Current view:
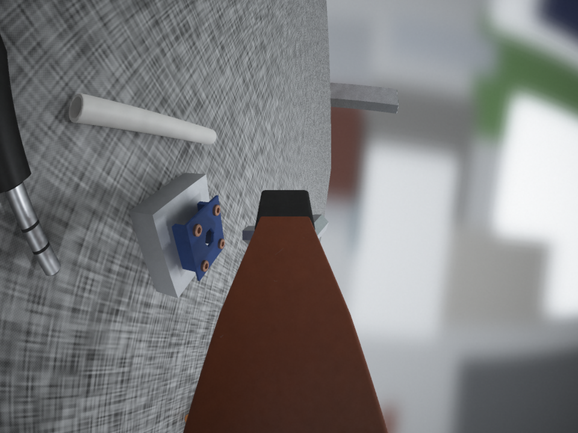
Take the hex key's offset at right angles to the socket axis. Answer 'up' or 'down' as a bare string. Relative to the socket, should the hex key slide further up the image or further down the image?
down
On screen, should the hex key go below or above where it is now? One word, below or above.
below
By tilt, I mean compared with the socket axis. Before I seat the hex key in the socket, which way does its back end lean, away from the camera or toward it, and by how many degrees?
Toward the camera, by 25.8 degrees.
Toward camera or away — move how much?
3 mm toward the camera.
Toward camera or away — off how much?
3 mm away from the camera.
